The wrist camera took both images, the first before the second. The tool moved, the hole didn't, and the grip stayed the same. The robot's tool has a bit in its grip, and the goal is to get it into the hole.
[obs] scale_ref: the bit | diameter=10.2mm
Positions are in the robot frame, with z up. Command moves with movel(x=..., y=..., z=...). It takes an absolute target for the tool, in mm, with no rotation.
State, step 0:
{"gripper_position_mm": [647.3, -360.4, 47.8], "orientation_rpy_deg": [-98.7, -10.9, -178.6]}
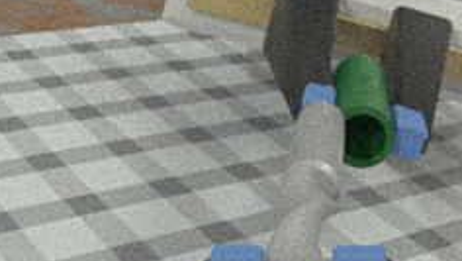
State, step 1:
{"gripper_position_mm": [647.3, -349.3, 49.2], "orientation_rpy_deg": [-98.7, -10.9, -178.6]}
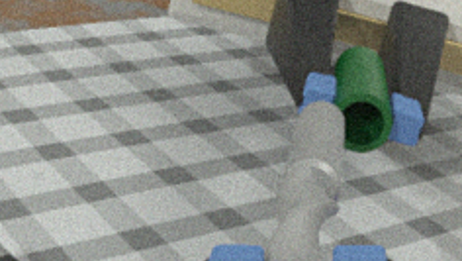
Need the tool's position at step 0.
[647.3, -360.4, 47.8]

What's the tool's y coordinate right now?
-349.3
